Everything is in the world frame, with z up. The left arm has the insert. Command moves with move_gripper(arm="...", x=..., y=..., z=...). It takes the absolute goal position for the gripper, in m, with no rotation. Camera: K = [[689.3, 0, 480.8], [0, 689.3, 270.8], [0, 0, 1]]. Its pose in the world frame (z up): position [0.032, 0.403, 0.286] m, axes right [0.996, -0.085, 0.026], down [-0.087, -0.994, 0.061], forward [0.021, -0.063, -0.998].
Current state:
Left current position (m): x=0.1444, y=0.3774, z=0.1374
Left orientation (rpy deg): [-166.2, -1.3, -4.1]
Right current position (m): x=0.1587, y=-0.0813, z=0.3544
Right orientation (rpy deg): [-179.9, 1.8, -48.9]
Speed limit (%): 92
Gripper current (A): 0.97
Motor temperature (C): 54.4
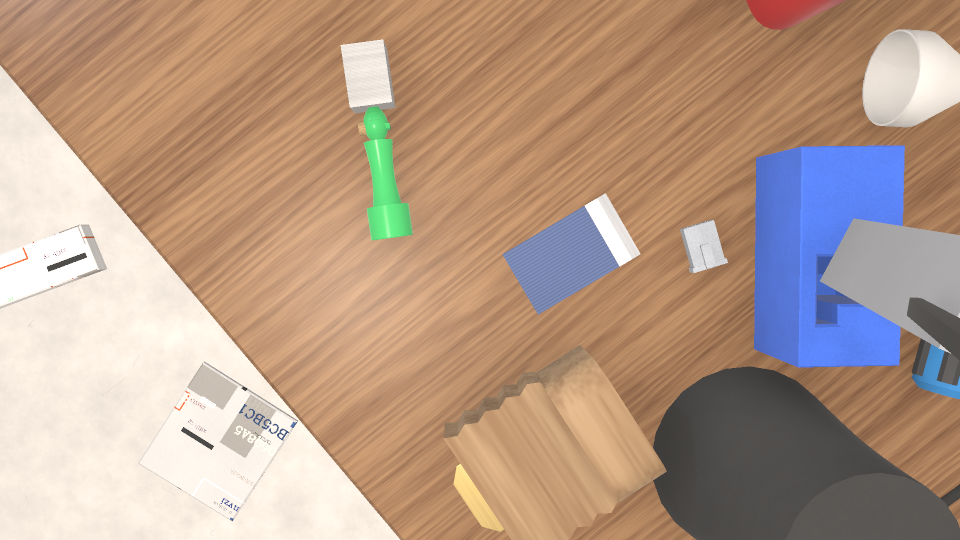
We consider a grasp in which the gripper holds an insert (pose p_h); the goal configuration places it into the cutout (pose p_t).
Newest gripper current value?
0.97 A
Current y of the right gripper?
-0.0813 m
